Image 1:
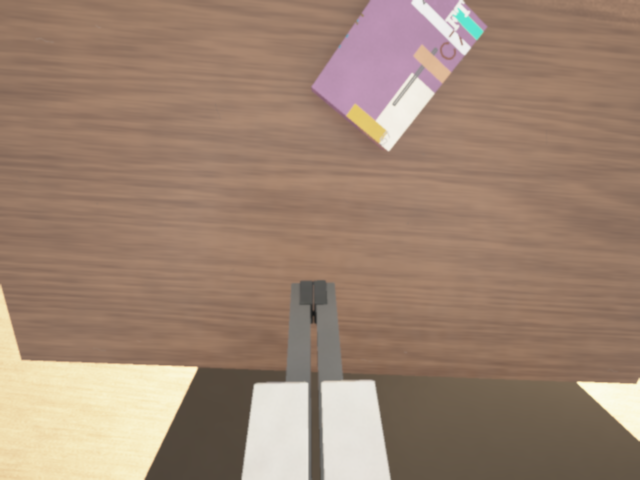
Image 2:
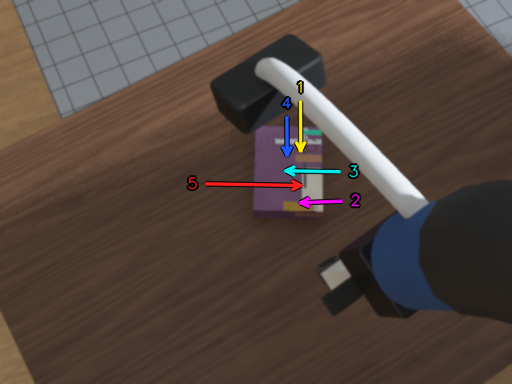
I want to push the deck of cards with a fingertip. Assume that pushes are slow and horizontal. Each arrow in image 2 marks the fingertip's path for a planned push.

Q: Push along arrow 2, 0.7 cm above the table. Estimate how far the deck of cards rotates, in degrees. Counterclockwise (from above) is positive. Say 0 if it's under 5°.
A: -26
